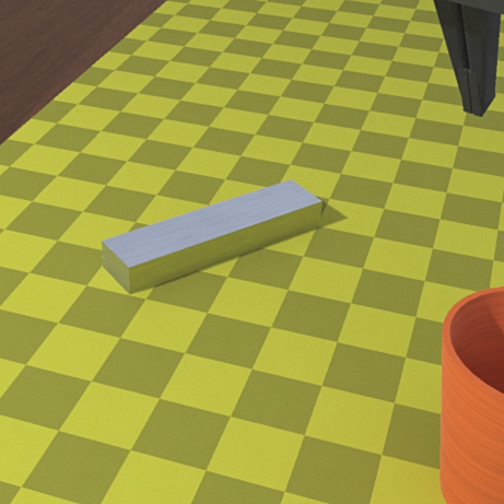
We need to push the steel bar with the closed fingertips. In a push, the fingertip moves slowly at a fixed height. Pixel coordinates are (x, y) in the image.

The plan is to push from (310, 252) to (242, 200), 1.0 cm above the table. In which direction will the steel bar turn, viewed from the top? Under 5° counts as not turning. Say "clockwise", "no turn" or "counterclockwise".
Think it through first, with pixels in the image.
In the image, it goes mostly left.
The center of mass is at (215, 233).
The push's line passes above the center of mass.
Pushing left, above the center of mass, turns it counterclockwise.
Answer: counterclockwise
